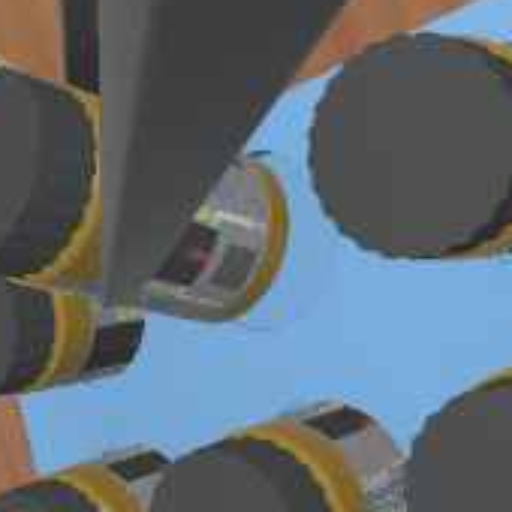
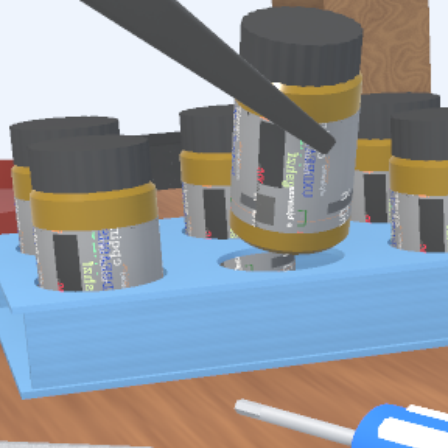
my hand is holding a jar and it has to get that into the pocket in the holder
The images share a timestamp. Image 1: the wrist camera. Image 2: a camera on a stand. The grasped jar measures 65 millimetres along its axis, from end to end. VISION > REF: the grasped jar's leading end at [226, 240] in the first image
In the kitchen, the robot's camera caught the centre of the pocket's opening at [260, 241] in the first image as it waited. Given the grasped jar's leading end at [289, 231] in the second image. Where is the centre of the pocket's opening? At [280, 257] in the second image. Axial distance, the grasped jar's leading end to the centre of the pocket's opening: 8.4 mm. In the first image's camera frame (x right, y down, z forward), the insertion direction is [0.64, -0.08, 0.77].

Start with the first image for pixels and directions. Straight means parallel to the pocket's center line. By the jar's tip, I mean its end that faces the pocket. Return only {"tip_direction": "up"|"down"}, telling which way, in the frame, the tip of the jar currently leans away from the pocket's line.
{"tip_direction": "down"}
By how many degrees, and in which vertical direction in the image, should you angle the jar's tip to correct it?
14° up
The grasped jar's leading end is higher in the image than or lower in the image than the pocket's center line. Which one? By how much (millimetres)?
1.0 mm higher
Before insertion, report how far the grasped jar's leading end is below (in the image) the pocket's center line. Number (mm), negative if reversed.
-1.0
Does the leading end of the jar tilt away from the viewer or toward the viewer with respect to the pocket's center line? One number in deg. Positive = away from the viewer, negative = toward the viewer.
-6
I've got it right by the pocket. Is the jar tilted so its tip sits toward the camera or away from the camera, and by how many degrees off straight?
Tip toward the camera, 6°
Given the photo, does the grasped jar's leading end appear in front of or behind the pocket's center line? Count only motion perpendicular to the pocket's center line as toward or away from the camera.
Behind
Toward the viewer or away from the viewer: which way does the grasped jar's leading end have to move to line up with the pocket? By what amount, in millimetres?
3.0 mm toward
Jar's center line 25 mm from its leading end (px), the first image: [143, 215]
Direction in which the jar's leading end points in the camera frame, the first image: [0.71, 0.17, 0.68]
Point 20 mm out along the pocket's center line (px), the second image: [277, 193]
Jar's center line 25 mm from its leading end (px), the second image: [293, 155]
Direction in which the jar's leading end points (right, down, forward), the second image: [-0.08, 0.85, 0.53]
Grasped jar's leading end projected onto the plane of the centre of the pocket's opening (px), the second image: [290, 257]
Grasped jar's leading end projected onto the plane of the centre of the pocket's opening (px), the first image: [248, 238]
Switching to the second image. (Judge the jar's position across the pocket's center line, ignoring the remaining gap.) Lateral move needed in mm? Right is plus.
-3.0 mm
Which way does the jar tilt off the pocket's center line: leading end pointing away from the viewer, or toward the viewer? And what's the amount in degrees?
14° away
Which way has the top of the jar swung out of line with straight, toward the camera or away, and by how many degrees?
Toward the camera, 14°
